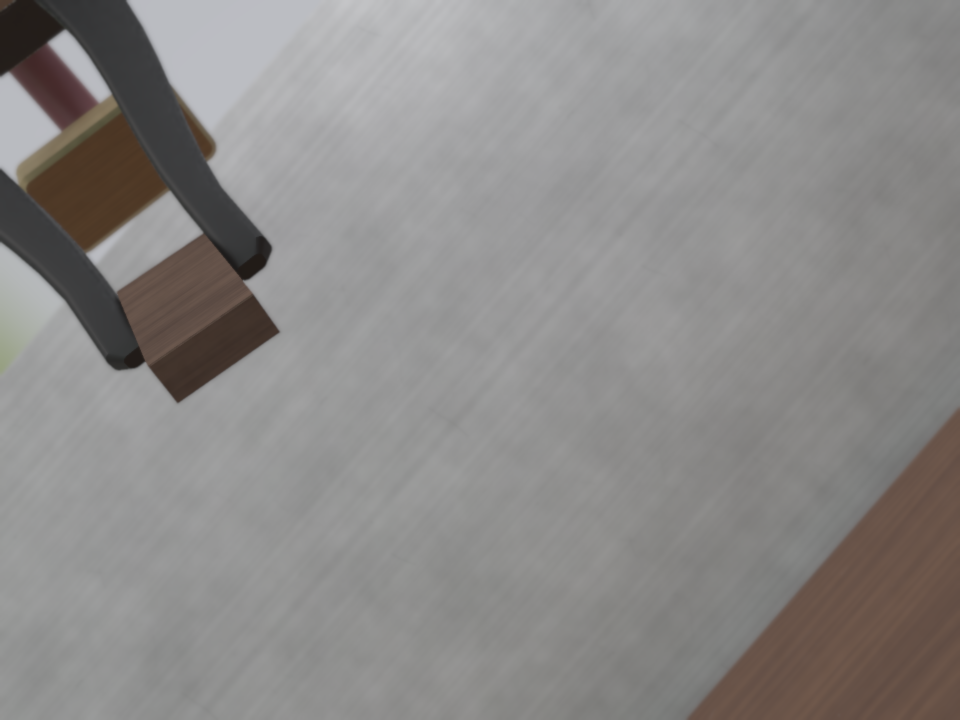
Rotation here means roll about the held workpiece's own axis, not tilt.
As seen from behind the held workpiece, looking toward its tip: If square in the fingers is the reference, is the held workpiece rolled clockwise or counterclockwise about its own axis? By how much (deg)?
4° counterclockwise
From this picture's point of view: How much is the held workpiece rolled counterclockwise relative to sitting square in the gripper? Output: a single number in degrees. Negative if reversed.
-4
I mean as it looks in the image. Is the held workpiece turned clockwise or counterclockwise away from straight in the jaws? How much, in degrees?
4° clockwise
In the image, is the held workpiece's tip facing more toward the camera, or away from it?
Toward
